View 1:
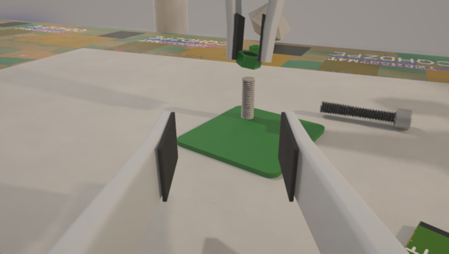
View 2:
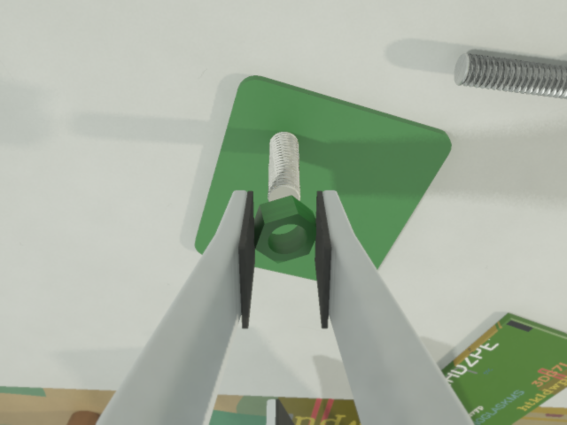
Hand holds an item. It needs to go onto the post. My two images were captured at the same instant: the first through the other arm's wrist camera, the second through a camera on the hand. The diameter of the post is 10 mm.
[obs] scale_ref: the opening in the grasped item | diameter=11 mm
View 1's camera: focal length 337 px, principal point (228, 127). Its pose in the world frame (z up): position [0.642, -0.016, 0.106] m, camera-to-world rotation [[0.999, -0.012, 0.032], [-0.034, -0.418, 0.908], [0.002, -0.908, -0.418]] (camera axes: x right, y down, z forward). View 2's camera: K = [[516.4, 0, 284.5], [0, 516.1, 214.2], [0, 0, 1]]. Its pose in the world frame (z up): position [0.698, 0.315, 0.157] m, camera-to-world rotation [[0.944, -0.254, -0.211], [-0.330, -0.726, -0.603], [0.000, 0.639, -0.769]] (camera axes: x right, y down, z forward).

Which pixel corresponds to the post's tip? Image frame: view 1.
(248, 78)
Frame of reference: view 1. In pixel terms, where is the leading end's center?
(247, 65)
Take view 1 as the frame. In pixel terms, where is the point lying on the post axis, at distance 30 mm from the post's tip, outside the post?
(249, 36)
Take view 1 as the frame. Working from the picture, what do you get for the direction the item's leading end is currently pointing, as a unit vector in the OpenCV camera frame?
[-0.19, 0.86, 0.47]
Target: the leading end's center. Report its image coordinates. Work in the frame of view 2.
(281, 219)
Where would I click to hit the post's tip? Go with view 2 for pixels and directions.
(284, 198)
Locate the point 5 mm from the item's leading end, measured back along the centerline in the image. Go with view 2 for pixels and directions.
(285, 231)
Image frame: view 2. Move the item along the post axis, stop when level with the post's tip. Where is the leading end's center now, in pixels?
(281, 198)
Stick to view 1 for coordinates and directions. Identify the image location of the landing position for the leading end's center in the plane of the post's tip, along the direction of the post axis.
(247, 78)
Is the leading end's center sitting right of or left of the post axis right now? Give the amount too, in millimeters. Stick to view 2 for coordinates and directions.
0.7 mm left
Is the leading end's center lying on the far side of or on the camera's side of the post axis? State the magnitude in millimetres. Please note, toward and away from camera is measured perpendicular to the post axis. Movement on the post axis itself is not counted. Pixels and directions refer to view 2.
0.0 mm
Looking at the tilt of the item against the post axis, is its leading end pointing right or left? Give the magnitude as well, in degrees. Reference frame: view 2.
11.5° left
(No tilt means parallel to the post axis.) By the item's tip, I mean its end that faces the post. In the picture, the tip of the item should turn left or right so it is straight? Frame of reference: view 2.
right
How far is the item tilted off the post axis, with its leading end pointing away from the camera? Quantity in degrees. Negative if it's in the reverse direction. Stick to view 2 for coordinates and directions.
-0.4
